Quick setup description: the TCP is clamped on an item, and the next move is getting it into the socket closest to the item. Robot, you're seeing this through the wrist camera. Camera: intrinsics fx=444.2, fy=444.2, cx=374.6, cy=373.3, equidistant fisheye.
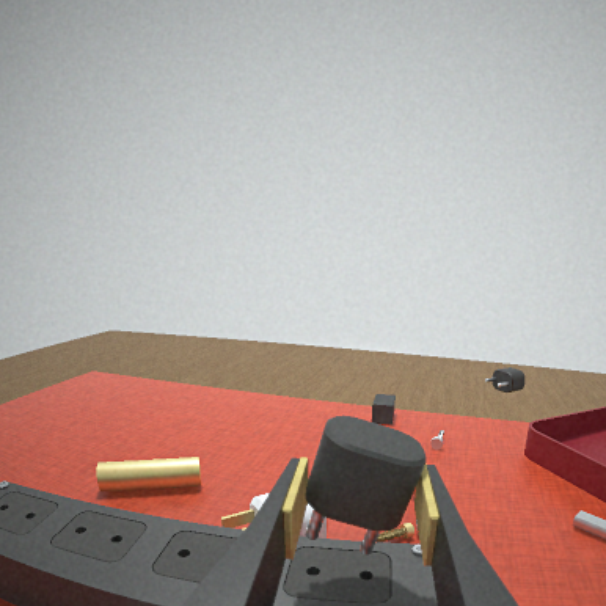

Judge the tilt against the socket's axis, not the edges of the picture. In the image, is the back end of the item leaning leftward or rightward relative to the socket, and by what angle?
Rightward, 15.0°
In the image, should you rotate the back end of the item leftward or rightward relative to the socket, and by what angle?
Leftward, 15.0°
